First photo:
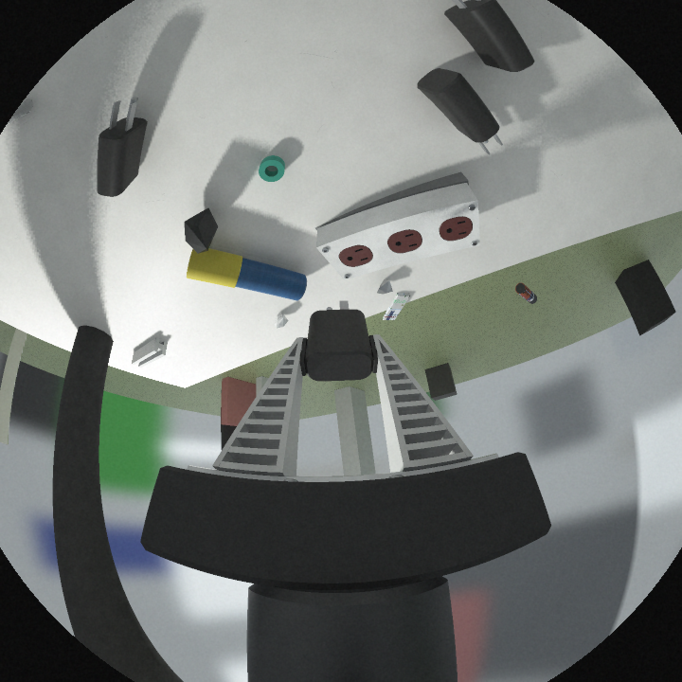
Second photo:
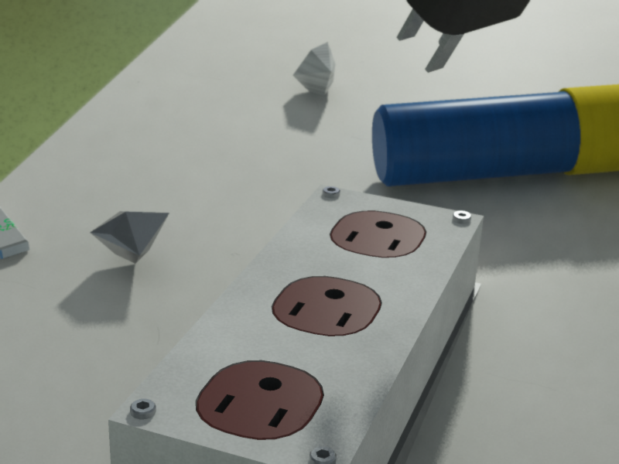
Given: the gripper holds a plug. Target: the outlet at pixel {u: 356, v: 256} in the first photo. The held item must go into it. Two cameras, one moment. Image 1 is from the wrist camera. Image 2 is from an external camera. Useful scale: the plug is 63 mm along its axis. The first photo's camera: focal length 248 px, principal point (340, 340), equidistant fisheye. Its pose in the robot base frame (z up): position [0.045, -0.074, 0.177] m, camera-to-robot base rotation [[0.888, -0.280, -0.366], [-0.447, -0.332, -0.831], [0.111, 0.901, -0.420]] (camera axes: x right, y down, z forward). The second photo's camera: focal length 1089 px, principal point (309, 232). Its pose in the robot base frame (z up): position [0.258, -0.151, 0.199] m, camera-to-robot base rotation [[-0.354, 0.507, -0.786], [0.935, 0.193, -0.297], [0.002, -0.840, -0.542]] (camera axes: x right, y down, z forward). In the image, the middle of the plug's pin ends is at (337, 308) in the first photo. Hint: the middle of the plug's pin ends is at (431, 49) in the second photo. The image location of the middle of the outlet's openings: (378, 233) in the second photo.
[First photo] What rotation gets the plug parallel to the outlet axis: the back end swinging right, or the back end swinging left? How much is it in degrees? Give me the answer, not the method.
2° left

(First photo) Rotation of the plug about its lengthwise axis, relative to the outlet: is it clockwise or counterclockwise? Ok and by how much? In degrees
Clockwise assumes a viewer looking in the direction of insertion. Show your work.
Across its tip, its midline runs from (326, 309) to (347, 308)
Matched to the outlet, that would run from (327, 313) to (346, 304)
So it's rolled about 26° clockwise
Answer: 26° clockwise

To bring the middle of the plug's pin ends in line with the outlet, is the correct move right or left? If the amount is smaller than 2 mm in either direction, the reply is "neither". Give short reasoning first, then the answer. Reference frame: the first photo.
Tip at (337, 308), outlet at (356, 256)
Gap along the axis ≈ 52.0 mm
Pushed straight in, it lands at (336, 257)
Its miss has a component of 19.7 px left
Scale that way ≈ 1.16 px/mm
Offset = 19.7 / 1.16 = 17.0 mm
Answer: Right

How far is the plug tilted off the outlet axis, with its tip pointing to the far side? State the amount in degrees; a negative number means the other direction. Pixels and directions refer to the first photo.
+29

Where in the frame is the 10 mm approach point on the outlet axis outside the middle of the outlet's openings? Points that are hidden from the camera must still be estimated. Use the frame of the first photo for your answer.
(356, 265)

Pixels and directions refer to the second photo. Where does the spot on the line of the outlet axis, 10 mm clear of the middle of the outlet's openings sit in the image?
(380, 202)

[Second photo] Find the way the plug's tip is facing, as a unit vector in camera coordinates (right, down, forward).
[-0.35, 0.60, 0.72]

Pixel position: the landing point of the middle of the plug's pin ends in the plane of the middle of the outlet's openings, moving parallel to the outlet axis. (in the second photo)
(415, 216)

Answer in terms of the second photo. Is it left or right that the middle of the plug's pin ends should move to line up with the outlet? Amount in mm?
10.7 mm left

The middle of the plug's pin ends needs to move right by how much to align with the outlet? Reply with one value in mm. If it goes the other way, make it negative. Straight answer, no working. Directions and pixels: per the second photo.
-10.7
